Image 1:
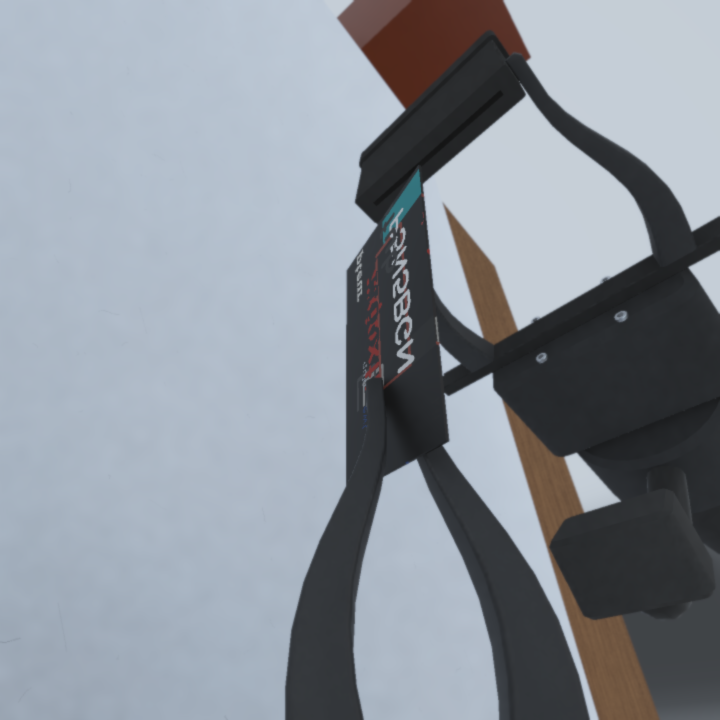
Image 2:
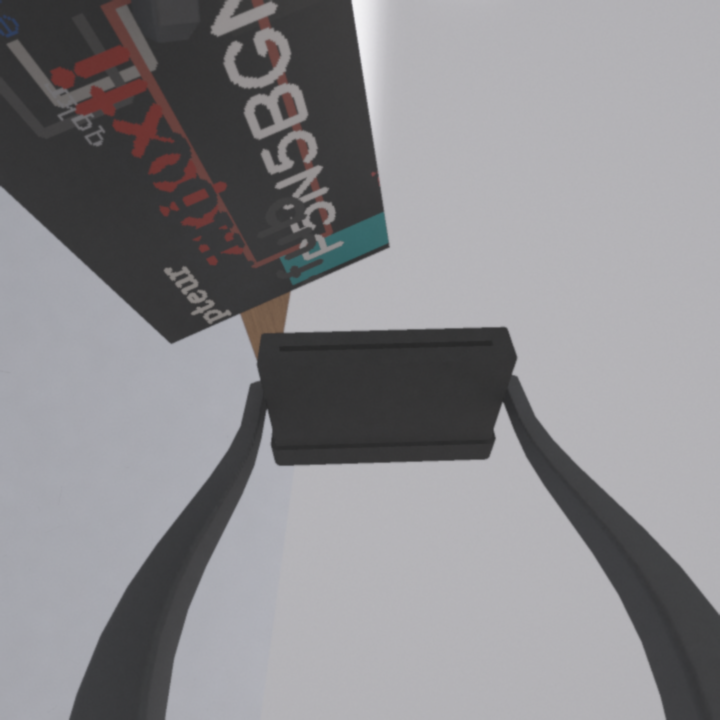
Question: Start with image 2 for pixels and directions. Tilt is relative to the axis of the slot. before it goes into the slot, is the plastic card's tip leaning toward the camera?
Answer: no
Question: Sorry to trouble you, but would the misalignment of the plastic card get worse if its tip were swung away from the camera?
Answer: Yes
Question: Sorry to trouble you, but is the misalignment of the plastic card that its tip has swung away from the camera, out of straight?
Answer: Yes
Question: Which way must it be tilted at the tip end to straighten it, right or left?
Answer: left
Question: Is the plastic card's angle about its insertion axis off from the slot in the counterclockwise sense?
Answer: Yes.
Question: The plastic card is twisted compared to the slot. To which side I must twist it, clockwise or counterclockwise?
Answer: Clockwise
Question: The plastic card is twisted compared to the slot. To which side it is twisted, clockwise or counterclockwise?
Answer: Counterclockwise
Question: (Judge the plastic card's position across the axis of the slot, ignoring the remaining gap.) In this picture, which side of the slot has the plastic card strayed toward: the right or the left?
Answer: It has strayed toward the left.
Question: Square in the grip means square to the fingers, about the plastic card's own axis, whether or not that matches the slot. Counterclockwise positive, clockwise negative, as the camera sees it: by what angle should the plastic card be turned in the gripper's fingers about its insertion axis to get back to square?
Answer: 26°
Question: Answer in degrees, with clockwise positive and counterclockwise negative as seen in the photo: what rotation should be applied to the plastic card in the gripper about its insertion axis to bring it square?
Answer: -26°
